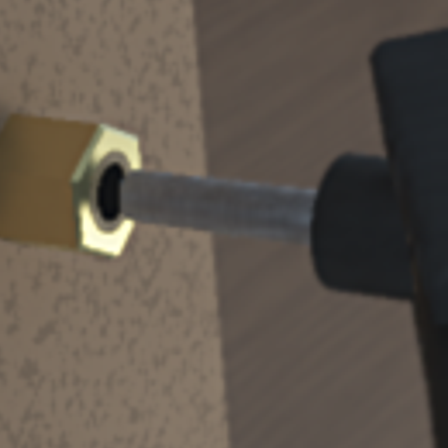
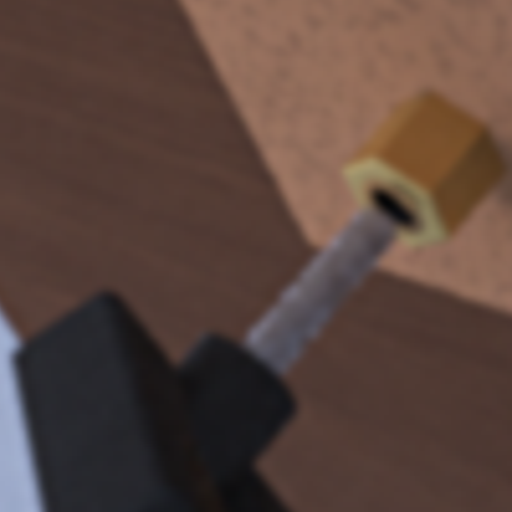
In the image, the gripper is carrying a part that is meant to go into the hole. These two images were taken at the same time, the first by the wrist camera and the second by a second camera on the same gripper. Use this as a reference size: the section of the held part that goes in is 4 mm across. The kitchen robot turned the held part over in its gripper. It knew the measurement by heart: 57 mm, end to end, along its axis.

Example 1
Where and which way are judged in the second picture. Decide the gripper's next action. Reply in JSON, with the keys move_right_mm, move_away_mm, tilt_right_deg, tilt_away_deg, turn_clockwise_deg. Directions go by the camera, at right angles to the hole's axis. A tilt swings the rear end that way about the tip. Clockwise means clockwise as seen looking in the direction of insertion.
{"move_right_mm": 0.0, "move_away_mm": 0.0, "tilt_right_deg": 0, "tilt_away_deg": 0, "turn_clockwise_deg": 0}
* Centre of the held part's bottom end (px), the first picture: [126, 194]
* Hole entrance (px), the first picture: [111, 192]
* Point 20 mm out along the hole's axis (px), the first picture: [349, 223]
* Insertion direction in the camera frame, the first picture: [-0.88, -0.13, 0.46]
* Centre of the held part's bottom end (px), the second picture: [383, 218]
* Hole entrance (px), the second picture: [392, 207]
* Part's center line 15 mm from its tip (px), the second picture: [271, 349]
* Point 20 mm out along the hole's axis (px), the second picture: [243, 380]
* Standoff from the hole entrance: 1.3 mm
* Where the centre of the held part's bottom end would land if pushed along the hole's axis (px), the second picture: [392, 207]
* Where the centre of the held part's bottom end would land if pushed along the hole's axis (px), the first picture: [111, 192]
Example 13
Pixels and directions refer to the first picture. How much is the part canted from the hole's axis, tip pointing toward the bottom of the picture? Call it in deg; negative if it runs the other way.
0
